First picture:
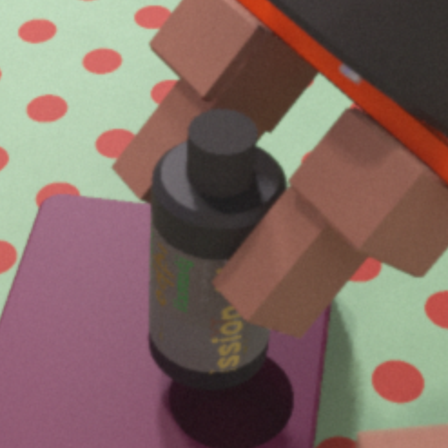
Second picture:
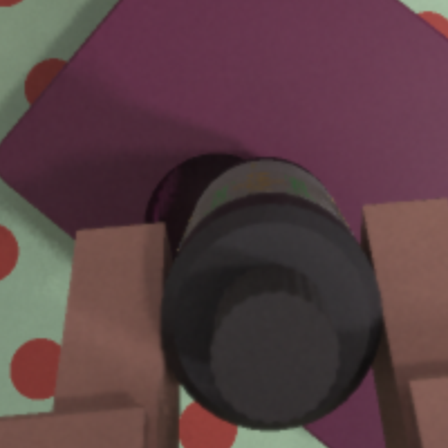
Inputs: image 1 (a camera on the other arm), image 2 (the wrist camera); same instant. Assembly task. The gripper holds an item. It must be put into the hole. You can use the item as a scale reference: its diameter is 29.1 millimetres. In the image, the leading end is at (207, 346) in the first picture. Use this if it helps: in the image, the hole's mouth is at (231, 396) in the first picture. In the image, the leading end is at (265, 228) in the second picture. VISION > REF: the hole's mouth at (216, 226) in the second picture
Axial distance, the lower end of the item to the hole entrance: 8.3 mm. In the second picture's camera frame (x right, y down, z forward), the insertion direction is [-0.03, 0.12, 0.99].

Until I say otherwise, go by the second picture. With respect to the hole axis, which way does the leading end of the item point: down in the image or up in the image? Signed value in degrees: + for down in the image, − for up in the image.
-4
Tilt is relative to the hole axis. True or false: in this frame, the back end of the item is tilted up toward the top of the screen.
False
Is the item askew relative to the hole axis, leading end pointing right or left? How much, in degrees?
1° left
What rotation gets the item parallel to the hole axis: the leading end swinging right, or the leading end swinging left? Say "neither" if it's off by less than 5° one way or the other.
neither
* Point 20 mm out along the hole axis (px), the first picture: (231, 346)
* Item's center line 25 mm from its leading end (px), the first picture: (212, 277)
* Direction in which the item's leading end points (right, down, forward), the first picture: [-0.01, 0.75, 0.66]
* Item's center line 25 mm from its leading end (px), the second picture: (267, 258)
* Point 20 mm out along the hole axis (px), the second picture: (209, 240)
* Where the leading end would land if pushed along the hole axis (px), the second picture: (264, 222)
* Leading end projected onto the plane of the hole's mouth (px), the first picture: (208, 367)
